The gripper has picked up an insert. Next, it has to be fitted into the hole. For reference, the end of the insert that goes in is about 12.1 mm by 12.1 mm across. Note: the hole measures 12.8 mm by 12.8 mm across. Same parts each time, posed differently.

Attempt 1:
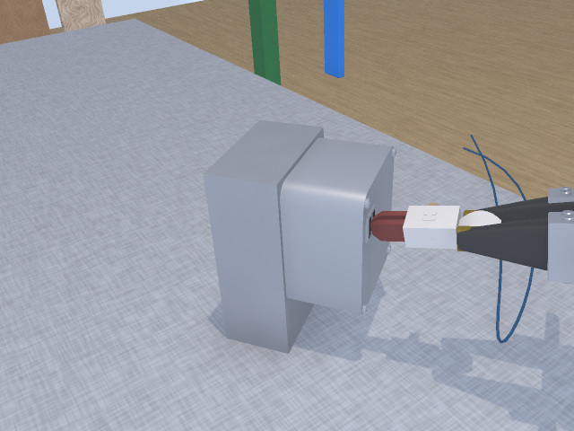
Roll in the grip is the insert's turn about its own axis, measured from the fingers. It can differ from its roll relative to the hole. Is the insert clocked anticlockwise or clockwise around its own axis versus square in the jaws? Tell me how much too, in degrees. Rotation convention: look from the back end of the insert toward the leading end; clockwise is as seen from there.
anticlockwise, 20°

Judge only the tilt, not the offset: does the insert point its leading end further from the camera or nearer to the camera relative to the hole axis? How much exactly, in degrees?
further, 4°
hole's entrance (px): (371, 223)

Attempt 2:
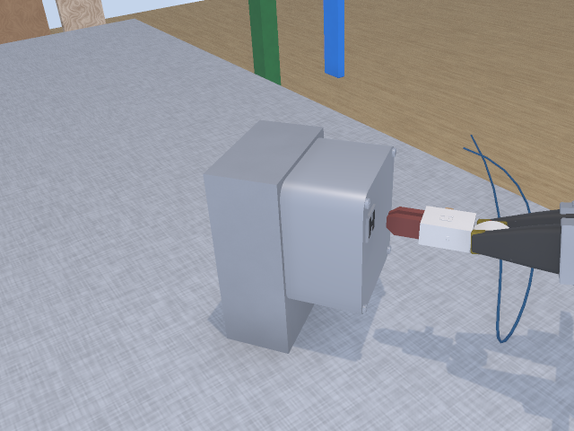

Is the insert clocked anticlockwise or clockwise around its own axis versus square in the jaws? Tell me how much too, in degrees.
anticlockwise, 18°

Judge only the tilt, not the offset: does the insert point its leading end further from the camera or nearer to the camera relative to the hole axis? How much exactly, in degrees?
0°
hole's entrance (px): (371, 223)

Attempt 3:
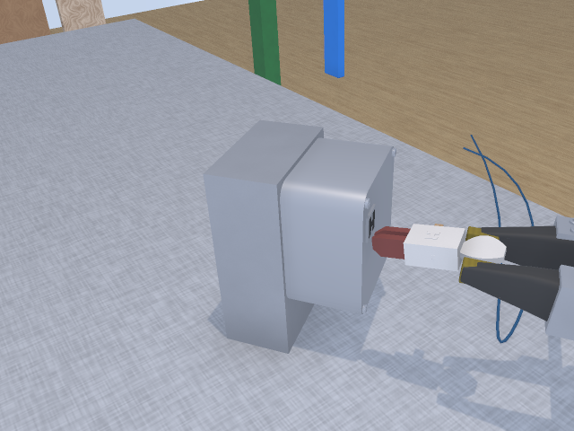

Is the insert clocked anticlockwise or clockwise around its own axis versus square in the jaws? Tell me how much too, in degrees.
clockwise, 1°

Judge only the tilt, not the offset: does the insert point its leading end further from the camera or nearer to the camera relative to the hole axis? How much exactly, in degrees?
further, 8°
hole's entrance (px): (371, 223)

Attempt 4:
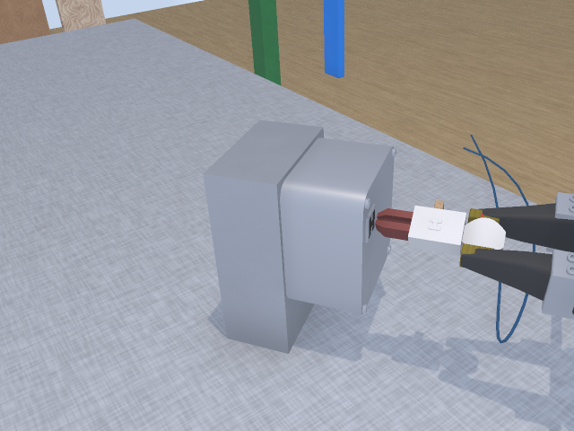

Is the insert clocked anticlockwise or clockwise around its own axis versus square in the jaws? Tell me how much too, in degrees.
anticlockwise, 19°

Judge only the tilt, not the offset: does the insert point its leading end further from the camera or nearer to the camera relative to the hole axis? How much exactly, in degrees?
0°
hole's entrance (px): (371, 223)

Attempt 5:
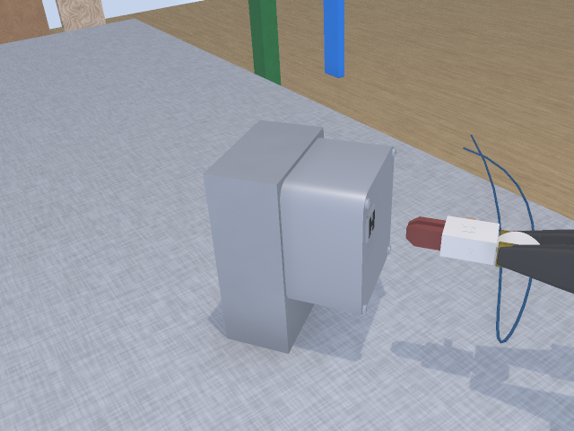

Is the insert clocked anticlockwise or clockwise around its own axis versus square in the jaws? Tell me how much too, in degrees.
anticlockwise, 19°

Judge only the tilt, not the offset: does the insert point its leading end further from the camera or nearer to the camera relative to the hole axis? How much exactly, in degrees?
0°
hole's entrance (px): (371, 223)

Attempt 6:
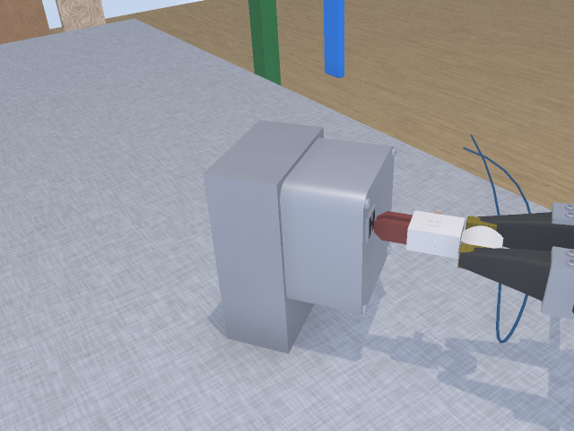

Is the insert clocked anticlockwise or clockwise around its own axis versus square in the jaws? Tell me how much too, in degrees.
0°

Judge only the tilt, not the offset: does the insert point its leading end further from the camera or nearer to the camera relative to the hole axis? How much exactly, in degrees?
0°
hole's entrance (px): (371, 223)

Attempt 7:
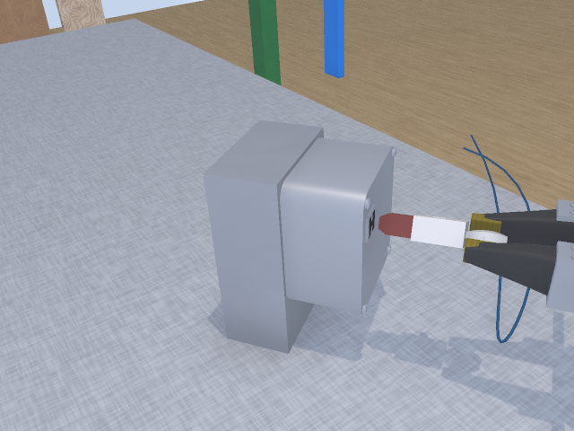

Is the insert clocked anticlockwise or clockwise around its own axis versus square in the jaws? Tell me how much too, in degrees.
clockwise, 30°

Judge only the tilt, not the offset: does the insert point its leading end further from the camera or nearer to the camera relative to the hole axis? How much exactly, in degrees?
further, 2°
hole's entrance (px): (371, 223)

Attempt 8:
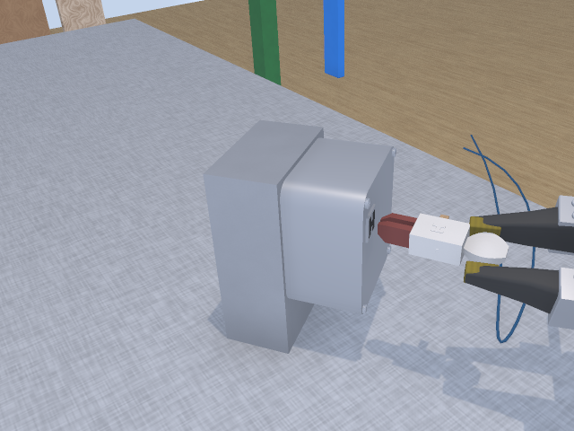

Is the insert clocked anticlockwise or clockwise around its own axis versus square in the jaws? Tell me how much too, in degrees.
clockwise, 17°

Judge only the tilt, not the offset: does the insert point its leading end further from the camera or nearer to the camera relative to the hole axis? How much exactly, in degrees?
further, 5°
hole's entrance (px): (371, 223)
